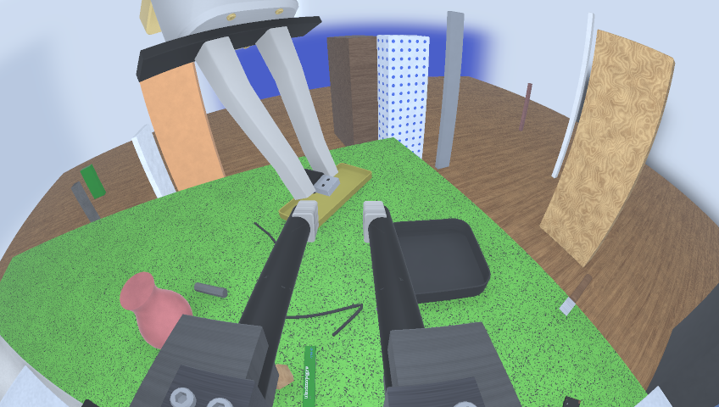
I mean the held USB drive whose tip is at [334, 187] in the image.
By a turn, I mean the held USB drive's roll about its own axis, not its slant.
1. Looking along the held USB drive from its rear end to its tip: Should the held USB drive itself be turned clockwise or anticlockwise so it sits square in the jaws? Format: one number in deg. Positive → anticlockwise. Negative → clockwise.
11.2
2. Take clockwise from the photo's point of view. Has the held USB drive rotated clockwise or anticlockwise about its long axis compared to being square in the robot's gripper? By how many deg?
anticlockwise, 11.2°
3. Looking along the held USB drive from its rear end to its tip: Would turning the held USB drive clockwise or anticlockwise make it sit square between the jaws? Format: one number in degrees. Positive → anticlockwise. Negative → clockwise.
11.2
